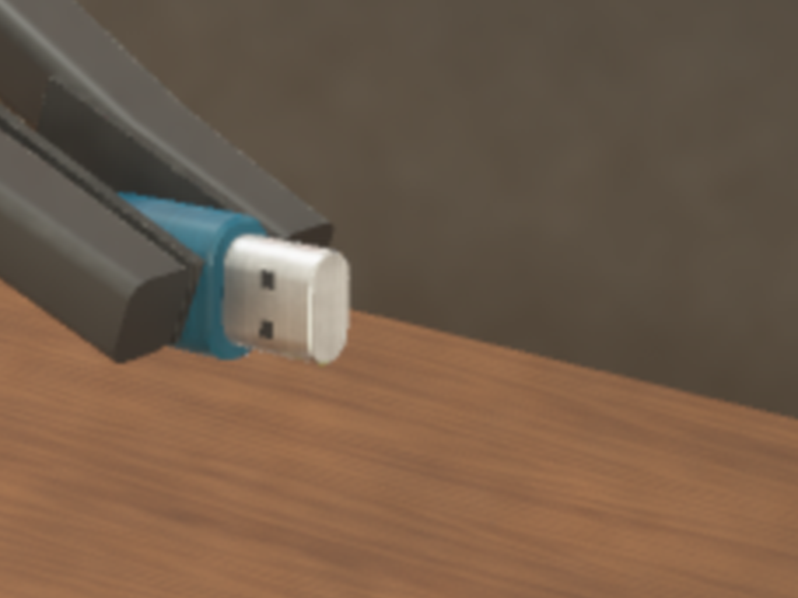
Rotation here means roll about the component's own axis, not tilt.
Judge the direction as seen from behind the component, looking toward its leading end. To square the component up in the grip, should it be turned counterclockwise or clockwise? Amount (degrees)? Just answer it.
Clockwise, 3 degrees
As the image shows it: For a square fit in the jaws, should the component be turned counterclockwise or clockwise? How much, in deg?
Counterclockwise, 3 degrees
